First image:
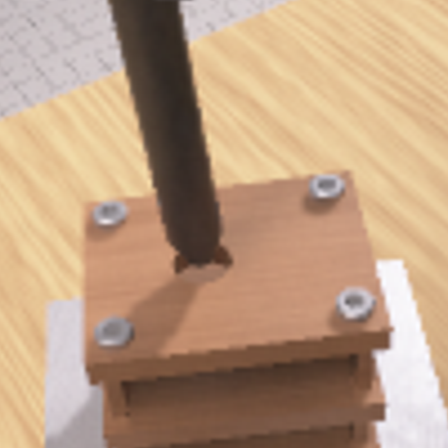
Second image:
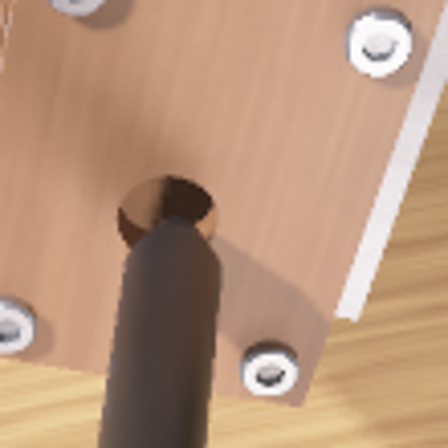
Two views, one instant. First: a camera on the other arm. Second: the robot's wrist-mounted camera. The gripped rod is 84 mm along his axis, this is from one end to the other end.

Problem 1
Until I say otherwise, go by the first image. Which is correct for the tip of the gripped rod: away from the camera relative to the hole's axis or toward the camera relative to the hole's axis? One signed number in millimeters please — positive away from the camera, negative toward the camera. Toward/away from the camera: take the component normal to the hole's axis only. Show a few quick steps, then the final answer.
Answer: The first image: leading end at [200, 258], hole at [202, 262]
The second image: leading end at [177, 235], hole at [167, 219]
Let g be the gap along the axis, d the offset away from the first image's camera, and s the offset to the right in the first image
s ≈ -0.4 mm
In the first image it looks 0.7 mm out along the axis: 0.71 g + 0.7 d = 0.7
In the second image it looks 1.0 mm across the axis (right is positive): -0.97 d + 0.25 s = 1.0
Solving: g = 2.1 mm, d = -1.1 mm
Final answer: -1.1

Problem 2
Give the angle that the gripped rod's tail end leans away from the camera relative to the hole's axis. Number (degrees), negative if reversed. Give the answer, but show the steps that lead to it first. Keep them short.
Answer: Leading end at [200, 258]
30 mm back along its center line: [169, 116]
If it were straight, that would be at [183, 123]
The difference has a component of 9.8 px away from the camera
At about 3.88 px/mm, that's 9.8 / 3.88 = 2.5 mm
Its tail end leans asin(2.5 / 30) = 5° that way, so its leading end points toward the camera
Final answer: 5
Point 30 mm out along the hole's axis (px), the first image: [186, 129]
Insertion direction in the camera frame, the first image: [0.10, 0.64, 0.76]
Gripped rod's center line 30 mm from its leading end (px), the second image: [154, 426]
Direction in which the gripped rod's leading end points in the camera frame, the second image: [0.08, -0.73, 0.68]
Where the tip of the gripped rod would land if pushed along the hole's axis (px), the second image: [177, 224]
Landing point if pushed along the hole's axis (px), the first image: [201, 266]
